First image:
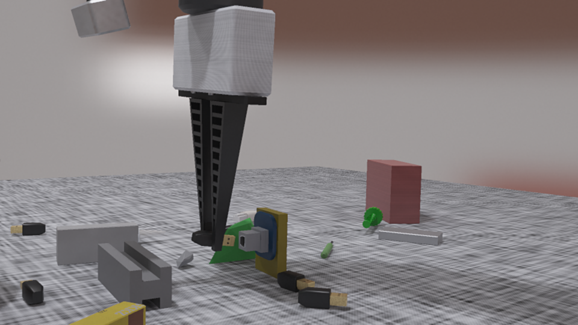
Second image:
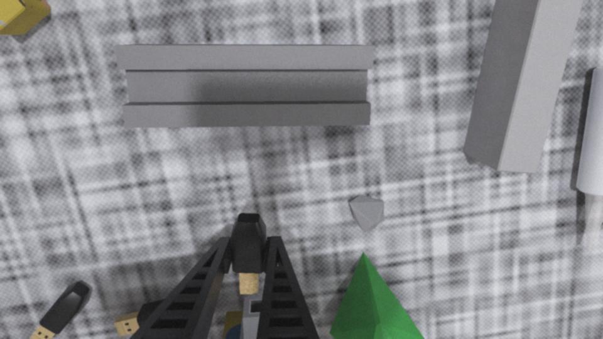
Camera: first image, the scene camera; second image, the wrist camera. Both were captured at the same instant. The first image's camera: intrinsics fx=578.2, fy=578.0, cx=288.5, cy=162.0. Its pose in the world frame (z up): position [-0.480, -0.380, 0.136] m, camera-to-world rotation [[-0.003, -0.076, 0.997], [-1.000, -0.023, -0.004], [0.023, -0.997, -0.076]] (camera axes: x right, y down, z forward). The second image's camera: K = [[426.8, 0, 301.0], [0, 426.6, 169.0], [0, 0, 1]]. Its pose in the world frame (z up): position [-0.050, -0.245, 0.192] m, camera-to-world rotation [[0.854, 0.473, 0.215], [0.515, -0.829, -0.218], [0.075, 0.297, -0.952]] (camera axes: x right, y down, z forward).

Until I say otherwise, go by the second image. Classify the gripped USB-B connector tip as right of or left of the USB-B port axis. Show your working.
Tip at [249, 288], USB-B port at [259, 306]
Gap along the axis ≈ 10.9 mm
Pushed straight in, it lands at [250, 310]
Its miss has a component of 9.2 px left
Scale that way ≈ 2.33 px/mm
Offset = 9.2 / 2.33 = 3.9 mm
Final answer: left

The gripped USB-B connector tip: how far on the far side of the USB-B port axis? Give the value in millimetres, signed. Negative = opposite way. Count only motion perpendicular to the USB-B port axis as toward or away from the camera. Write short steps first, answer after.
The second image: tip at [249, 288], USB-B port at [259, 306]
The first image: tip at [232, 240], USB-B port at [242, 241]
Let g be the gap along the axis, d the offset away from the second image's camera, and s the offset to the right in the second image
s ≈ -4.0 mm
In the second image it looks 7.6 mm out along the axis: 0.82 g + 0.57 d + 0.01 s = 7.6
In the first image it looks -1.5 mm across the axis (down is positive): 0.98 d - 0.18 s = -1.5
Solving: g = 10.9 mm, d = -2.3 mm
Final answer: -2.3

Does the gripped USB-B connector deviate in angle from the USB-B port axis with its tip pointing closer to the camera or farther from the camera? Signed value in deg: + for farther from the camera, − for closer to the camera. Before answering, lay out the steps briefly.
Tip at [249, 288]
30 mm back along its center line: [248, 228]
If it were straight, that would be at [246, 222]
The difference has a component of 4.8 px closer to the camera
At about 1.06 px/mm, that's 4.8 / 1.06 = 4.5 mm
Its rear end leans asin(4.5 / 30) = 9° that way, so its tip points farther from the camera
Final answer: 9

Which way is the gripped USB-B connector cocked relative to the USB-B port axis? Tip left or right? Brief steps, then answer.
Tip at [249, 288]
30 mm back along its center line: [248, 228]
If it were straight, that would be at [246, 222]
The difference has a component of 2.3 px right
At about 2.55 px/mm, that's 2.3 / 2.55 = 0.9 mm
Its rear end leans asin(0.9 / 30) = 2° that way, so its tip points left
Final answer: left
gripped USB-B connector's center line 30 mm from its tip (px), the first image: [199, 237]
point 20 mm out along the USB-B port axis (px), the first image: [220, 243]
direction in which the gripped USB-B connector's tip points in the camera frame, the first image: [0.86, 0.13, 0.50]
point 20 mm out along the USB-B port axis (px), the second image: [258, 265]
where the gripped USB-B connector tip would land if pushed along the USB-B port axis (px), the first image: [244, 239]
